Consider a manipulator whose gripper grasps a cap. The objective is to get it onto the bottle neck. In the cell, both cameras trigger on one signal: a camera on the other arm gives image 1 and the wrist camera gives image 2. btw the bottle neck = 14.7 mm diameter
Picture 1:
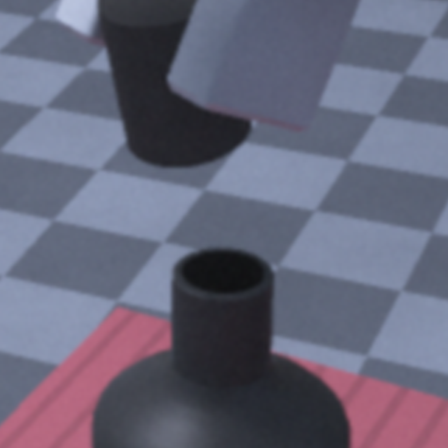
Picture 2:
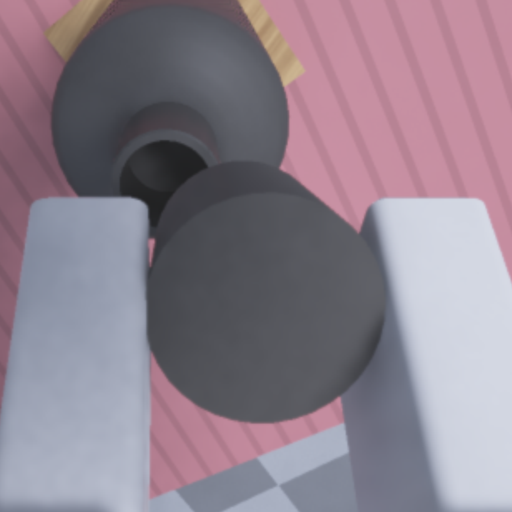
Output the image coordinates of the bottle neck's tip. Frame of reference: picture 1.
(222, 272)
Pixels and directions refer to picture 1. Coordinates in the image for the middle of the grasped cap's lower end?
(189, 132)
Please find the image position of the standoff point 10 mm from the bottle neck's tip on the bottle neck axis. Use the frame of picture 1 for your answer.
(223, 210)
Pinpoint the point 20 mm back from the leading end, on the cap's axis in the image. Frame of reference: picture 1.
(165, 13)
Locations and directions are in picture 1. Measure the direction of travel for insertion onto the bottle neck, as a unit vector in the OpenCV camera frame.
[0.04, 0.91, 0.40]
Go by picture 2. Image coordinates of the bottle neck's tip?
(165, 185)
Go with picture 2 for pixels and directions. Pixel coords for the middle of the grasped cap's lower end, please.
(240, 247)
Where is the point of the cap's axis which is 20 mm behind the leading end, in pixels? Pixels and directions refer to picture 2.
(259, 300)
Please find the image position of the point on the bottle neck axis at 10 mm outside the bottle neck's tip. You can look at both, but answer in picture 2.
(163, 214)
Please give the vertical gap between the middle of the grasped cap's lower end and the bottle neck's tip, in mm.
18.9 mm
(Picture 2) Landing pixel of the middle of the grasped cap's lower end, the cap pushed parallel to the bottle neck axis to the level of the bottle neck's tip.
(230, 186)
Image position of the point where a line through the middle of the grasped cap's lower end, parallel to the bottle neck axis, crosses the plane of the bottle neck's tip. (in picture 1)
(188, 247)
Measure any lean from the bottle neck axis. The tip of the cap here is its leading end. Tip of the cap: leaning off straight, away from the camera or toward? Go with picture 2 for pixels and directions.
Away
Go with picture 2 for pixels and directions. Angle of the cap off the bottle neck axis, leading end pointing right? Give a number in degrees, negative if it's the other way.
-1
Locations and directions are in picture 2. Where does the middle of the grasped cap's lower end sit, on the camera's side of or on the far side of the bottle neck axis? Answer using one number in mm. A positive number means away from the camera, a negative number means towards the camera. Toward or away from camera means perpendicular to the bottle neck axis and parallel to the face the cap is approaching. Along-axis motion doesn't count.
+0.6
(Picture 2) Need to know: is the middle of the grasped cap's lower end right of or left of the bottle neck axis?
right
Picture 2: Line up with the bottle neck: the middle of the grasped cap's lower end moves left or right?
left
